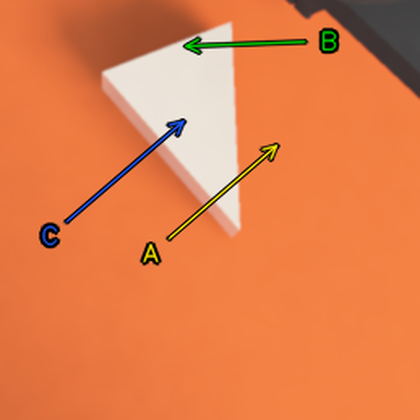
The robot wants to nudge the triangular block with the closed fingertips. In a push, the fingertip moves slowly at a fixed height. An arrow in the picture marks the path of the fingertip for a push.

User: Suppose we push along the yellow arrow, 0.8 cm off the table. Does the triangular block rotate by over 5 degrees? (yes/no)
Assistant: yes
